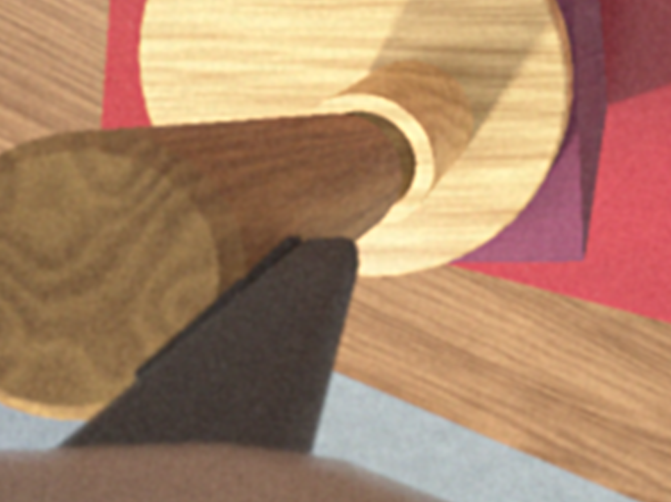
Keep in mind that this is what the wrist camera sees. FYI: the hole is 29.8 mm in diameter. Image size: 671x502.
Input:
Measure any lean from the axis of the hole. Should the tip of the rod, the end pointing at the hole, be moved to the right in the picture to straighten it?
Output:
Yes
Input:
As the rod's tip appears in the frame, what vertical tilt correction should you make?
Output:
Tip tilted up
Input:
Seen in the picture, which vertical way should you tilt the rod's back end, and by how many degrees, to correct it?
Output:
Down, 13°
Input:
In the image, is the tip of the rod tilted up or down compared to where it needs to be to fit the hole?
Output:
down
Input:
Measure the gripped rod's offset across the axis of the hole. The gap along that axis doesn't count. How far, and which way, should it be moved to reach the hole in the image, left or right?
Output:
9.5 mm left
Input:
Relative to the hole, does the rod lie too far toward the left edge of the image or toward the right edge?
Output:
It lies too far toward the right edge.
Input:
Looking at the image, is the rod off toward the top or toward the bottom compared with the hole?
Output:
It's off toward the top of the image.
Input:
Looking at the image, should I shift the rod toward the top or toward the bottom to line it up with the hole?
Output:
Shift it toward the bottom of the image.
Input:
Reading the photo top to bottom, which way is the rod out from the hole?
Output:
Toward the top
